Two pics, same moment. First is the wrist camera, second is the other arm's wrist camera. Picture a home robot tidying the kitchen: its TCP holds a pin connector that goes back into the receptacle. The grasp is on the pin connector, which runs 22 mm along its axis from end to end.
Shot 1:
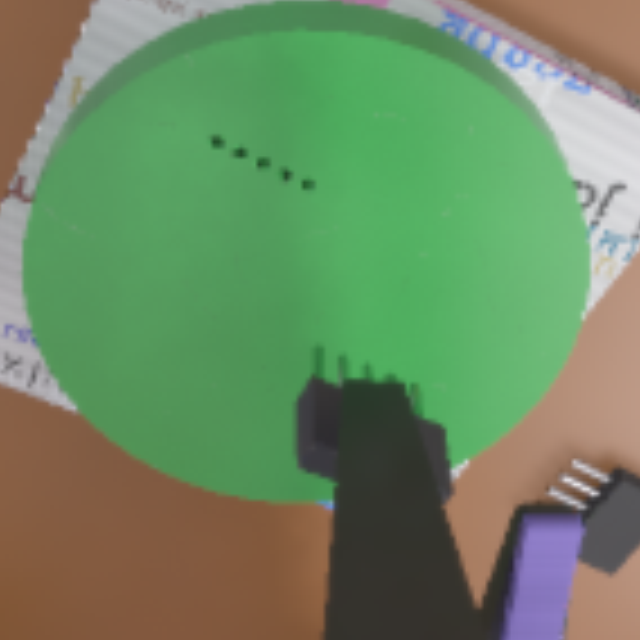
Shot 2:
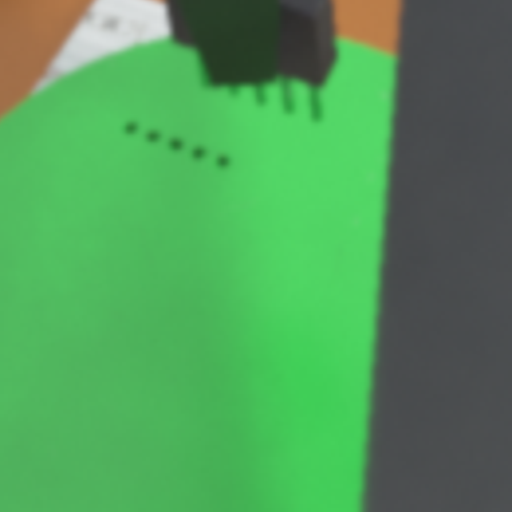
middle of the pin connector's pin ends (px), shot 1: [367, 367]
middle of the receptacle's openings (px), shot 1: [262, 164]
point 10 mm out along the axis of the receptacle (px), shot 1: [261, 201]
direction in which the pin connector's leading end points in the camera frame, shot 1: [-0.04, -0.62, 0.79]
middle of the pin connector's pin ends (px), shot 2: [261, 100]
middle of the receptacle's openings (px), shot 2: [175, 144]
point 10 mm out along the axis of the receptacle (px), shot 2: [165, 99]
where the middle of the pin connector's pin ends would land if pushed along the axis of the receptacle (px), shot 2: [280, 227]
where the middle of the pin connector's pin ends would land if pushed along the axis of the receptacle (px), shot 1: [357, 252]
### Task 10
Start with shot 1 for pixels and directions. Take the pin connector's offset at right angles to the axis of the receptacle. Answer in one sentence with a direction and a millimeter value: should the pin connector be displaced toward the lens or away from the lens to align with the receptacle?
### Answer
It should be displaced 14.8 mm toward the lens.
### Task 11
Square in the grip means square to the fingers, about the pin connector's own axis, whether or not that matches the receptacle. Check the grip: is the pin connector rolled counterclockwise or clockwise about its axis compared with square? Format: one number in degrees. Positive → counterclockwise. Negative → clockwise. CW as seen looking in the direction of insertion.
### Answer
-25
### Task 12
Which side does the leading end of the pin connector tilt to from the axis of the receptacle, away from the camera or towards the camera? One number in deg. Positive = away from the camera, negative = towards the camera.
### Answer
0
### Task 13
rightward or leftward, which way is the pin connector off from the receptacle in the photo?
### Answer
rightward
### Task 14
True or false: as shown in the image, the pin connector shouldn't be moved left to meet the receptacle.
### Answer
False
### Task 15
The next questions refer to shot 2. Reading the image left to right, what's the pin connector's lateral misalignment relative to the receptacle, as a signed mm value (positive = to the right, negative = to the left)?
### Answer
+11.5 mm
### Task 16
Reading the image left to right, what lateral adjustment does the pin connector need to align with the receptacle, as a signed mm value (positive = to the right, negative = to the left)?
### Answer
-11.5 mm
